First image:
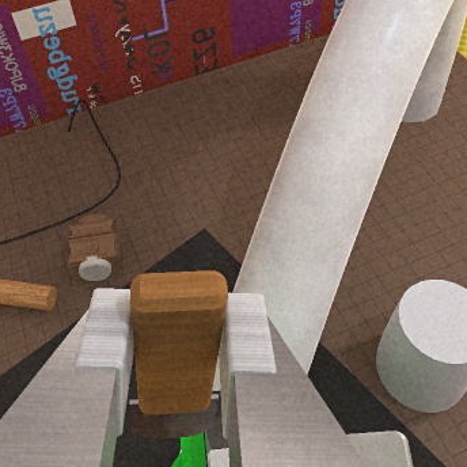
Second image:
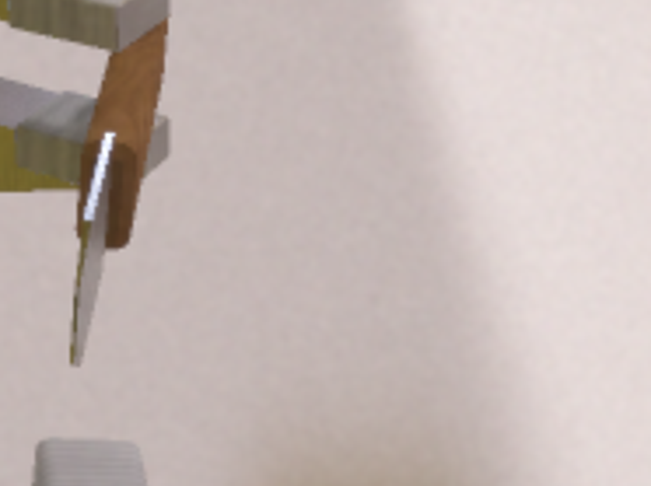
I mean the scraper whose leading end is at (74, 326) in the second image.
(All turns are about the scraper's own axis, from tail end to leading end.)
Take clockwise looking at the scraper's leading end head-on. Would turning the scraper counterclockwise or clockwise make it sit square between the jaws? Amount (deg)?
Counterclockwise, 5 degrees
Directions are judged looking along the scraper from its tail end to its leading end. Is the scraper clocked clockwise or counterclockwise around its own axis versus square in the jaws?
Counterclockwise
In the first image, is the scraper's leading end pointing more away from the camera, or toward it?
Away
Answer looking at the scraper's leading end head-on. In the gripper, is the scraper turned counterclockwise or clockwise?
Clockwise
